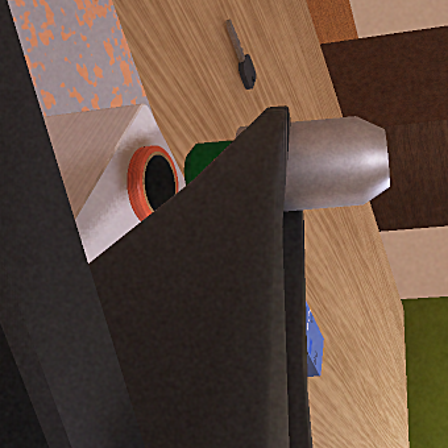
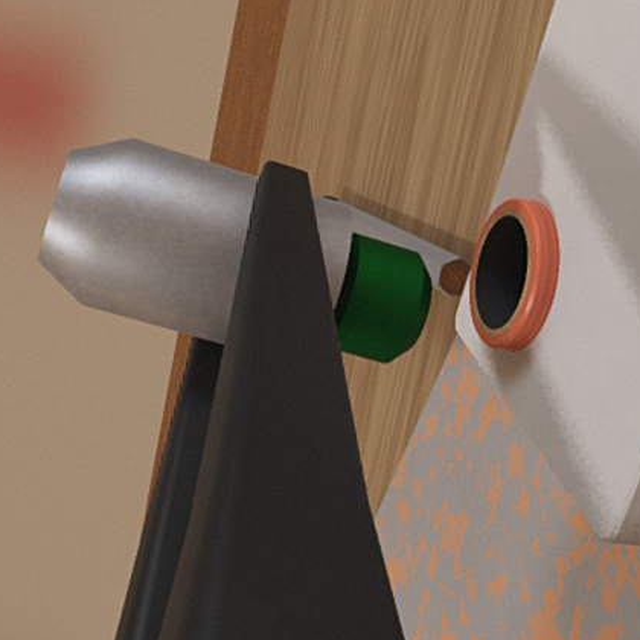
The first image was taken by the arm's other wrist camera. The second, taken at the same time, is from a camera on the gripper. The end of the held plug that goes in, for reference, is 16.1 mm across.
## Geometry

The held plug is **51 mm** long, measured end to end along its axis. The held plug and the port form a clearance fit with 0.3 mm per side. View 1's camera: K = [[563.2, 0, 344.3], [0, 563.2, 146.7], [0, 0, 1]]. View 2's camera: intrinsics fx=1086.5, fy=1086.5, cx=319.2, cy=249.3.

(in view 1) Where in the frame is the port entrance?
(160, 184)
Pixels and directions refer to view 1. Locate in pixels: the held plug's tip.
(191, 175)
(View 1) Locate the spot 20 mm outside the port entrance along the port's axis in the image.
(228, 177)
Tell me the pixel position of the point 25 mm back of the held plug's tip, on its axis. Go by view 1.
(287, 166)
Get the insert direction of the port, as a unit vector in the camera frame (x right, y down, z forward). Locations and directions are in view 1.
[-0.98, 0.11, 0.18]
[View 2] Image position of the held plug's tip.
(415, 311)
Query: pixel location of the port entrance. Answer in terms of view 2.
(500, 272)
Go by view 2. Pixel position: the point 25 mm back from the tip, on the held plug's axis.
(243, 261)
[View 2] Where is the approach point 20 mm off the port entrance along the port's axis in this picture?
(370, 251)
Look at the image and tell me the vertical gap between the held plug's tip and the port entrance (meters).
0.0129
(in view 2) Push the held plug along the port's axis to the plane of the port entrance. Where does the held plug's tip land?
(499, 324)
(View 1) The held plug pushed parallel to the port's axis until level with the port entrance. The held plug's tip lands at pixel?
(145, 180)
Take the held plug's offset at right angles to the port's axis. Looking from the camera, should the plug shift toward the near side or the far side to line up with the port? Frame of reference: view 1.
Far side
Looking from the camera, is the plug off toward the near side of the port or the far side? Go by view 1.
Near side
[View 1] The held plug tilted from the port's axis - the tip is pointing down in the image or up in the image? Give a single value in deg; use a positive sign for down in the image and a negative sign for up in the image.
-1.1
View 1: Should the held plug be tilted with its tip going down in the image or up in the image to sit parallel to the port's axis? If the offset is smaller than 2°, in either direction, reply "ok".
ok
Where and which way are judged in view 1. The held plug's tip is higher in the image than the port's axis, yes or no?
Yes
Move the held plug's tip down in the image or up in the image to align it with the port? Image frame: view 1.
Down
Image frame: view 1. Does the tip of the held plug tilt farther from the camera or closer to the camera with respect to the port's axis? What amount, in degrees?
8.2° closer
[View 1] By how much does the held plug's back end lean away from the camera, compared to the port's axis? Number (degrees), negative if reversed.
8.2
